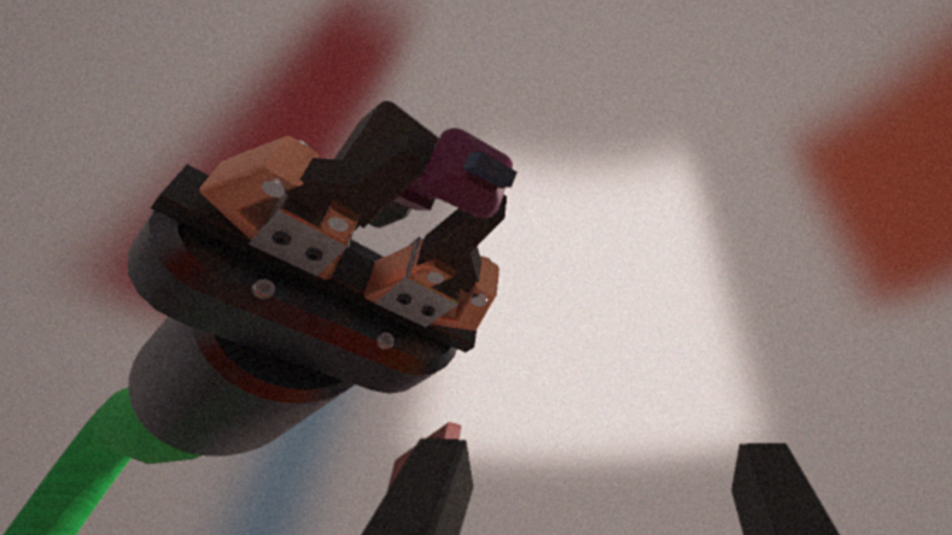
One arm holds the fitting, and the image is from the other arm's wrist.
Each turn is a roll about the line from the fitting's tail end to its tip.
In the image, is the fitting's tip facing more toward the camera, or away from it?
Toward

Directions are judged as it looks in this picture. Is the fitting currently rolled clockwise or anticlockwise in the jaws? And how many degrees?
Anticlockwise, 9°
